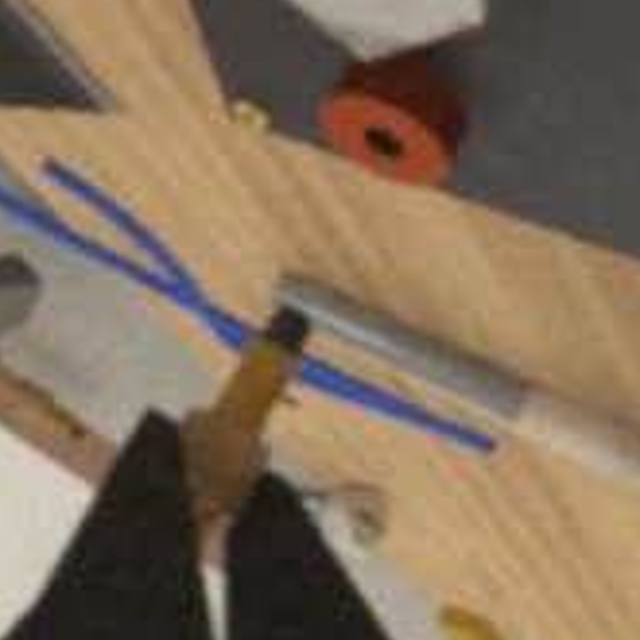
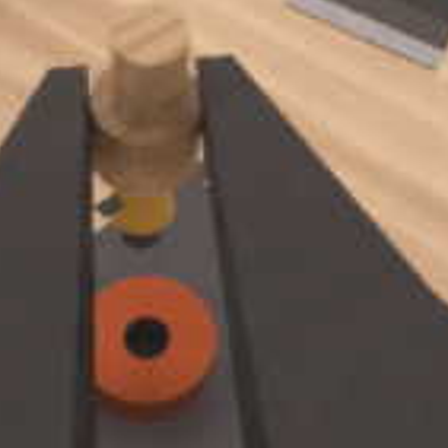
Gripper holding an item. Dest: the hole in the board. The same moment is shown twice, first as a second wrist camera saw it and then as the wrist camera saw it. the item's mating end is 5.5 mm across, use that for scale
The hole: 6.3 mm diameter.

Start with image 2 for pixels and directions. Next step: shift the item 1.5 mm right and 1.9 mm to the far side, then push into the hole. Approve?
Not yet. That move goes the wrong way. Swing the item's rear end 3 deg to the near side, pivoting on its tip. Move the item 1.5 mm right and 1.9 mm to the near side. Then slide it straight in.
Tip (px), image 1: (296, 315)
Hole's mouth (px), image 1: (383, 142)
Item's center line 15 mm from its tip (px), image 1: (238, 417)
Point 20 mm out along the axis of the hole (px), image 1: (315, 268)
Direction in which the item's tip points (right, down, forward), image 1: [0.46, -0.85, 0.25]
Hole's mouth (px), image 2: (146, 337)
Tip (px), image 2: (140, 232)
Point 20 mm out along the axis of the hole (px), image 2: (150, 269)
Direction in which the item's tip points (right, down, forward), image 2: [-0.13, 0.61, 0.78]
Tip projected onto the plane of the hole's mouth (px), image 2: (136, 324)
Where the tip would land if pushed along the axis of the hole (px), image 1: (384, 153)
